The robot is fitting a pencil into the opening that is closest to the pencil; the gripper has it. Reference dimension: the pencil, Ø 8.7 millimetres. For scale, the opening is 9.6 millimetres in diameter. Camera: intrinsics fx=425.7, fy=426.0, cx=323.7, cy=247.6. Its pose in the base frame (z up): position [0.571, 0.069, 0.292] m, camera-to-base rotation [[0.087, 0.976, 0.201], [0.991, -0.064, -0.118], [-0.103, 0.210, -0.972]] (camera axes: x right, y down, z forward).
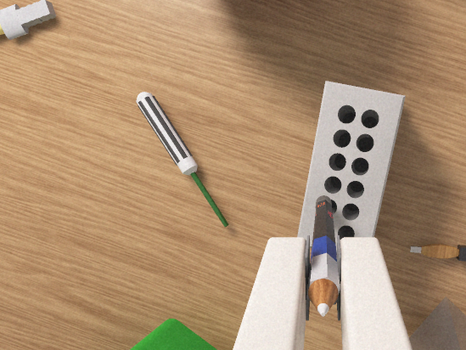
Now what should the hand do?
Tilt the pencil's tail end 6° to the left and 3° toward the top of the picture, pivoting on its leading end. Move the pencil 2.1 mm to the right and 3.0 mm toward the bottom of the picture. Then guide it straight in.

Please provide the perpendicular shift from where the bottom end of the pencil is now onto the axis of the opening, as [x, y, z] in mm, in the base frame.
[3.2, 1.9, 0.0]

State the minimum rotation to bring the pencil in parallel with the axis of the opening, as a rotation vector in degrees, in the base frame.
[6, -4, 0]

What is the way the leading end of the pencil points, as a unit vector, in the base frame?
[-0.07, -0.10, -0.99]

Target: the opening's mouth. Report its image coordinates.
(328, 207)

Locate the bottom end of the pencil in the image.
(323, 203)

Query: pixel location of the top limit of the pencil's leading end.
(323, 197)

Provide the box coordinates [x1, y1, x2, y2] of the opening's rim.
[320, 198, 337, 215]

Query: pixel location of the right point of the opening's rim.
(337, 207)

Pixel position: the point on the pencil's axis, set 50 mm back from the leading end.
(323, 221)

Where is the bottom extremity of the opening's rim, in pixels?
(328, 215)

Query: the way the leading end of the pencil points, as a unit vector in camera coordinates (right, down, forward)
[0.00, -0.27, 0.96]

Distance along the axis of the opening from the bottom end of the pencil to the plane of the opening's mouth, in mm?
Hard to tell from nearly end-on: roughly 0 to 11 mm. A look from the side would help.

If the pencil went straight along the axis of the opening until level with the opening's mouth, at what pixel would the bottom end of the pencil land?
(324, 201)

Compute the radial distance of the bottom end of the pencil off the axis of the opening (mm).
3.7 mm
